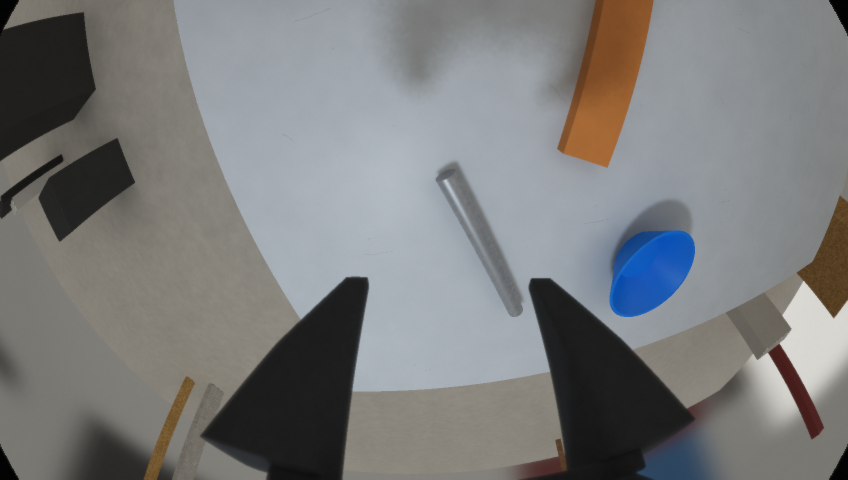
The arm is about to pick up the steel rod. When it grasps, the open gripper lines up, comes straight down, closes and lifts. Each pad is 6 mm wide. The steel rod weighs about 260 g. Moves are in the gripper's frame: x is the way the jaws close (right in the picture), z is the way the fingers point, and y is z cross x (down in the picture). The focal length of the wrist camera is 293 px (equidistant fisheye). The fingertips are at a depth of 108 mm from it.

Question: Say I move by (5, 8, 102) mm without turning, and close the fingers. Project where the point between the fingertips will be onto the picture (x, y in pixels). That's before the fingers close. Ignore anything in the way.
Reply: (447, 189)

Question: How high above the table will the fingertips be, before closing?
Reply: 21 mm

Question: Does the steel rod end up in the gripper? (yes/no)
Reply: no

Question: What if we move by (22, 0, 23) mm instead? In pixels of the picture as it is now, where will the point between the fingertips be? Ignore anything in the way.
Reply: (496, 248)

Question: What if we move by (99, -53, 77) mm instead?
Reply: (607, 124)
